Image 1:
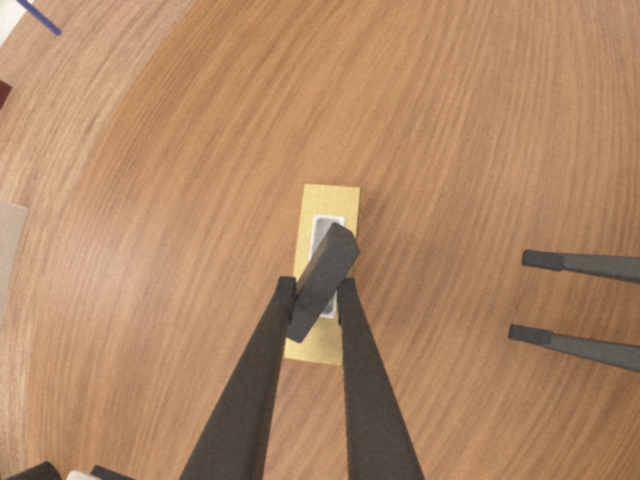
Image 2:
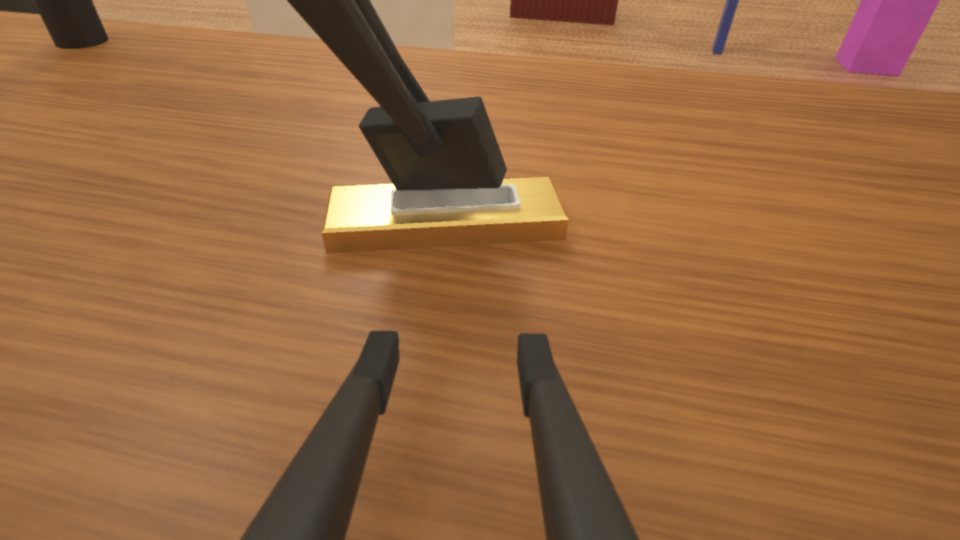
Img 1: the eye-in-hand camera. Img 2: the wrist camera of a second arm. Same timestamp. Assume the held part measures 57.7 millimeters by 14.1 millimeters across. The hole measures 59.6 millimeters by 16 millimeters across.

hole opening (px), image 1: [324, 265]
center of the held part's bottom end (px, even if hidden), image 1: [319, 268]
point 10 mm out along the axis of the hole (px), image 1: [321, 264]
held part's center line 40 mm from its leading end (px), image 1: [316, 293]
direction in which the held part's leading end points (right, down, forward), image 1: [0.00, -0.22, 0.98]
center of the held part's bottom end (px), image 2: [449, 179]
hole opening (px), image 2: [454, 196]
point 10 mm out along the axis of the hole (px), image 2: [454, 179]
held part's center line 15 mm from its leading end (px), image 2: [438, 156]
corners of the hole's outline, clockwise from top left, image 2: [394, 190], [511, 185], [516, 202], [394, 208]
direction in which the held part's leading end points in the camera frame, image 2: [0.31, 0.60, 0.74]
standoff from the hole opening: 8.6 mm
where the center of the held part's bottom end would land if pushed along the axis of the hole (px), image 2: [450, 194]
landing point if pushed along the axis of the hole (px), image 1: [320, 268]
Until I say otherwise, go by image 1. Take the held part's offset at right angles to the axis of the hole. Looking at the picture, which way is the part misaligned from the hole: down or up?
Down
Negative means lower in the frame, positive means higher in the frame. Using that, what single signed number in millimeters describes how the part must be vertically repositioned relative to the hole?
+2.0 mm
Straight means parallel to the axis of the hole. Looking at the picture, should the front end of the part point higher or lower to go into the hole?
lower
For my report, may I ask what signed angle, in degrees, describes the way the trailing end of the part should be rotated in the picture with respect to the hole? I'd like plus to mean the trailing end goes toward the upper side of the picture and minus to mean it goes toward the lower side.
+20.7°
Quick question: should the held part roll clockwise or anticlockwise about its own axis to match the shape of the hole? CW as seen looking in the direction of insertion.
anticlockwise
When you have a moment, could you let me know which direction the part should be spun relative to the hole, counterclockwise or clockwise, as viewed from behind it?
Counterclockwise
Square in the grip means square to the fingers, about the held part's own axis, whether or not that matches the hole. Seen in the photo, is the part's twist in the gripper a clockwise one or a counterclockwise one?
It's a clockwise twist.
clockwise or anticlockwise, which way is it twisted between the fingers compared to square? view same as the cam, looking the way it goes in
clockwise
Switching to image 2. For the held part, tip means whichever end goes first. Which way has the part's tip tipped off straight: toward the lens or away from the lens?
Away from the lens, by 10.1°.
